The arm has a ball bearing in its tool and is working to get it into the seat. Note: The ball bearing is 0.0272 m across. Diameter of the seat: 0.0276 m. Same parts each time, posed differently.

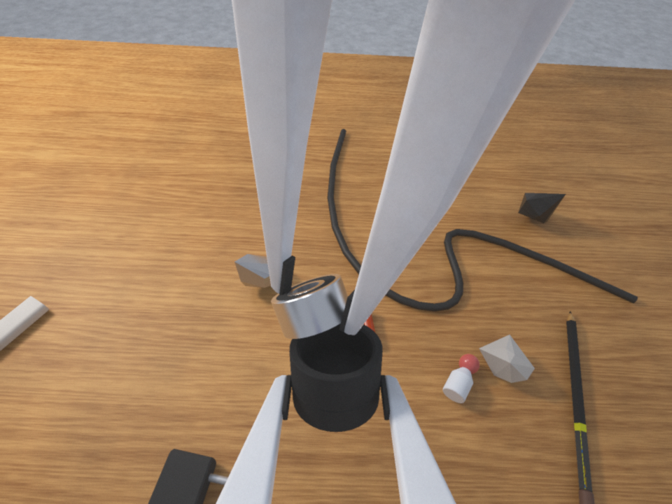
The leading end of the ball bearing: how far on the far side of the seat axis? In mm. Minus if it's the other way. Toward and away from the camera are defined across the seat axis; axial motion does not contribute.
4

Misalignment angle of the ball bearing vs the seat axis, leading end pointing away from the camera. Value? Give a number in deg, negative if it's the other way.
-19

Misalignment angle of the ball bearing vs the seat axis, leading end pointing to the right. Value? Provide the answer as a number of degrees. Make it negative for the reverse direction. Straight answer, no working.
19

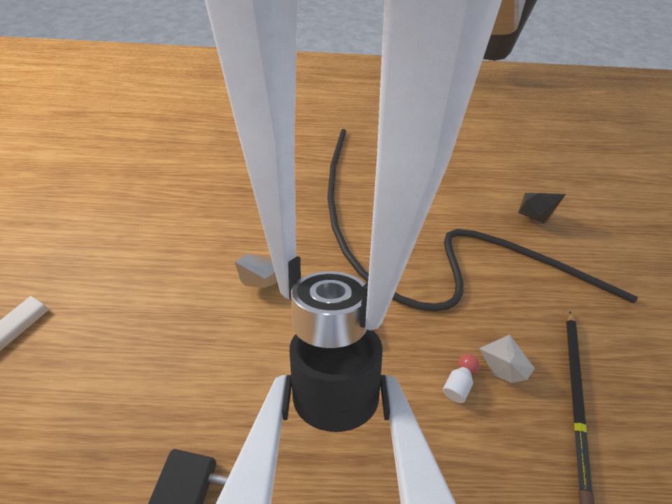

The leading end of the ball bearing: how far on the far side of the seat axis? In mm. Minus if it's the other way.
0

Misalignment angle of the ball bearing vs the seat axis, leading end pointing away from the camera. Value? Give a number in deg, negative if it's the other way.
0

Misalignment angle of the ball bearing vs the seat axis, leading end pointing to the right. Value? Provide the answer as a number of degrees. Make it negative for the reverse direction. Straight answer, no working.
-2

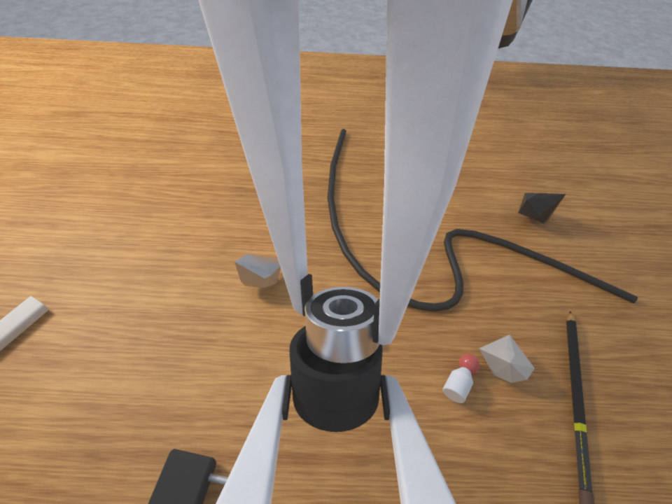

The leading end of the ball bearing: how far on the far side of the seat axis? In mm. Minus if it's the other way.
0

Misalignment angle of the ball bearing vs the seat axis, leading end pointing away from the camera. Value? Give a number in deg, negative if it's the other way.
-1

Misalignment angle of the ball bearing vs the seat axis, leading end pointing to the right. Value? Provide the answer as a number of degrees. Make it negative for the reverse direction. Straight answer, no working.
1

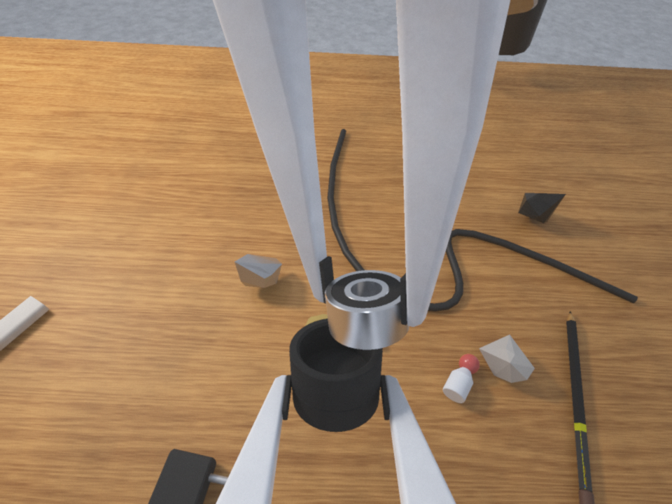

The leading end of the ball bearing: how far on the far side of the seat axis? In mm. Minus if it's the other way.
-6

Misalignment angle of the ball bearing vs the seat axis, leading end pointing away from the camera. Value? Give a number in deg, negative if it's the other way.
-3

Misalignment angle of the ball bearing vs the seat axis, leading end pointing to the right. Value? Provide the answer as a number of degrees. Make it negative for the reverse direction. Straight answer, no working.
5

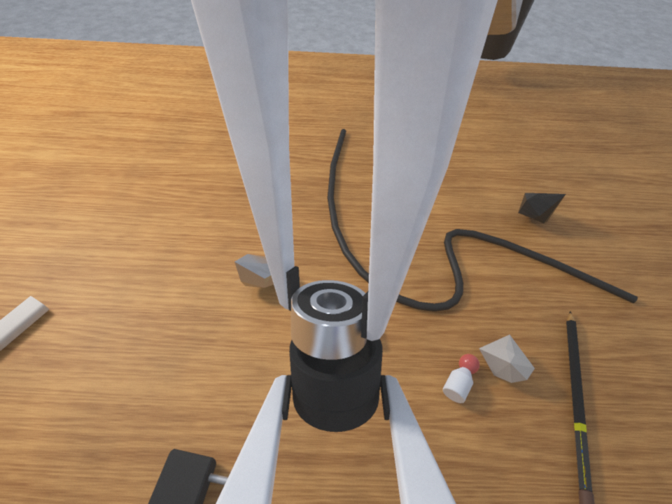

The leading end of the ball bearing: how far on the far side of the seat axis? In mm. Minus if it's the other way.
-4

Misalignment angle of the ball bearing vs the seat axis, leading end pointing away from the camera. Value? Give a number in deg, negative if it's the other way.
0

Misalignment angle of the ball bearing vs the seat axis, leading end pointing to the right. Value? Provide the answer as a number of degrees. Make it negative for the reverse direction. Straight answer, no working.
-4

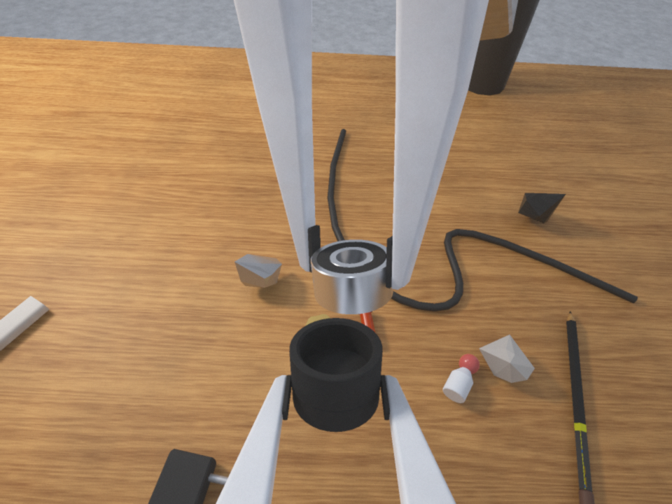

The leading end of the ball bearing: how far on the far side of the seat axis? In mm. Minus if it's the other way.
1

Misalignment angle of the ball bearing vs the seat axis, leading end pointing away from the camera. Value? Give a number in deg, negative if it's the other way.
0

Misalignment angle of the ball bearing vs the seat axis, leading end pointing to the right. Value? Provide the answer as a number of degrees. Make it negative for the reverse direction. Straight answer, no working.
4

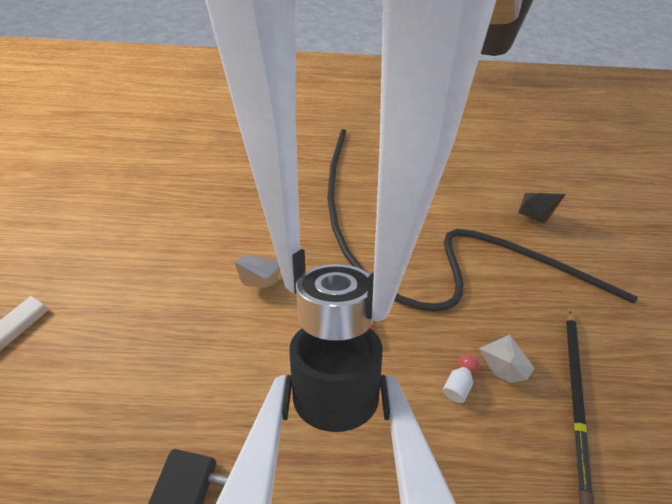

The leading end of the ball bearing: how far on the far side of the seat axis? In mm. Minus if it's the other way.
0

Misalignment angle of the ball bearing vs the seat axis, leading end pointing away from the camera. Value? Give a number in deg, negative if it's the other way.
0

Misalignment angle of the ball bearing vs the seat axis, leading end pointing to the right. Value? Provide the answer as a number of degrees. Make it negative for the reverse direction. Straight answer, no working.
0

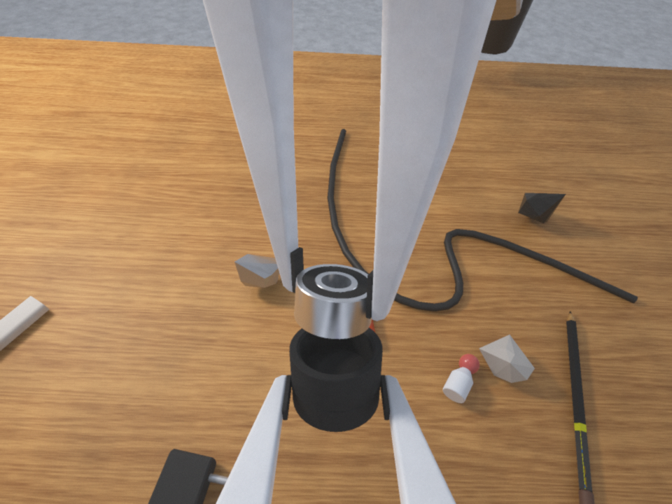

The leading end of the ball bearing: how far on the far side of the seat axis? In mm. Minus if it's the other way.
-2

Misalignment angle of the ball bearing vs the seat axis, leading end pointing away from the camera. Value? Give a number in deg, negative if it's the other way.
-3

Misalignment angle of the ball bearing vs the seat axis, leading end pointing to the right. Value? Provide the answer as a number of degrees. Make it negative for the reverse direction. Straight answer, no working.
-5
